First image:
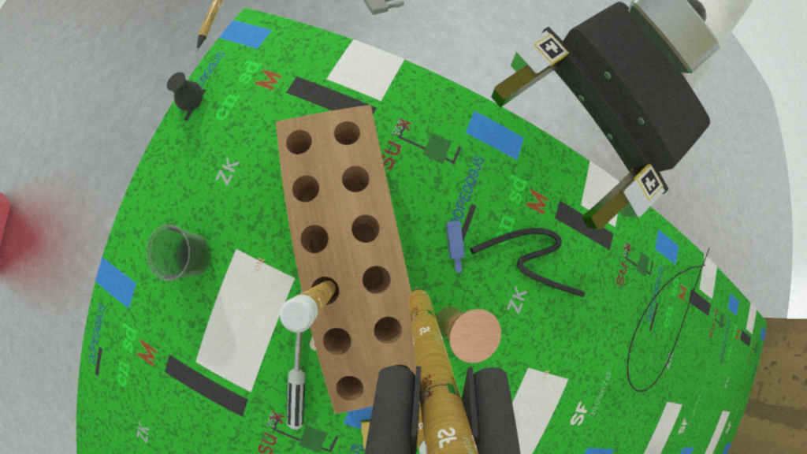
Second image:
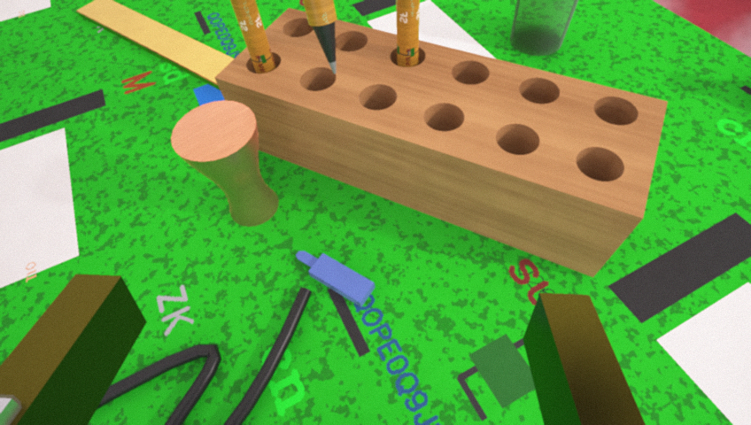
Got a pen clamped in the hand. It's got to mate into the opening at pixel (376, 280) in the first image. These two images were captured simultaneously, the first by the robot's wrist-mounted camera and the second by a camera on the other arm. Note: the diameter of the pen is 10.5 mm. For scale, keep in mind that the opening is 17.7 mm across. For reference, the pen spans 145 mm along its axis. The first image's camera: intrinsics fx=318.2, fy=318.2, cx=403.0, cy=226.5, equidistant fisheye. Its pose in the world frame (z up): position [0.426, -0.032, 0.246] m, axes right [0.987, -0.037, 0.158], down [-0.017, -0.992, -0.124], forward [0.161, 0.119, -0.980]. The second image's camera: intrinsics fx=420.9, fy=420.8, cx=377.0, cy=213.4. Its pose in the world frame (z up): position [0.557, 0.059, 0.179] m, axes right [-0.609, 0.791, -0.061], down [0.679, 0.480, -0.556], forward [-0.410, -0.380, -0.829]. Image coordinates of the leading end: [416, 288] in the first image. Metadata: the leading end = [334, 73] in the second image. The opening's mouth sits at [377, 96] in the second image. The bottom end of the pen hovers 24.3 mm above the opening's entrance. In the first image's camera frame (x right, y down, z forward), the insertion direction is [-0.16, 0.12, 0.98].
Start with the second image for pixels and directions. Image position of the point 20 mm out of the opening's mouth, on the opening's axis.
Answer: [374, 59]
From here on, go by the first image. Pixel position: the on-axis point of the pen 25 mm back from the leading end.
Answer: [419, 303]
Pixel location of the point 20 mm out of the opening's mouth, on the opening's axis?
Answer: [379, 281]
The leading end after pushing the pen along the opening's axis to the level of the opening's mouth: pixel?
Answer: [408, 285]
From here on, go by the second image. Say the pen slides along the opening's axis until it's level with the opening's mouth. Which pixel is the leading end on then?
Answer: [342, 118]
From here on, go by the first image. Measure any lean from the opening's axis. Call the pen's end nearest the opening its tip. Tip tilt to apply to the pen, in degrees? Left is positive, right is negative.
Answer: +7°
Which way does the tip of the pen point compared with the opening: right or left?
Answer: Right
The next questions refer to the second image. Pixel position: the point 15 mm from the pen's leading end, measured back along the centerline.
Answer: [326, 34]
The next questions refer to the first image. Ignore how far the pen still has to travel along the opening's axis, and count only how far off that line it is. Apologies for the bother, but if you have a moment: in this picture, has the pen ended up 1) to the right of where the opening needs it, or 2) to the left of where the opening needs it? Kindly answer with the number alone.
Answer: 1
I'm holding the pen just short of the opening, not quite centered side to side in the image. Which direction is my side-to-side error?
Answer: Rightward.
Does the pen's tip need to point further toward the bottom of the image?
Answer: Yes
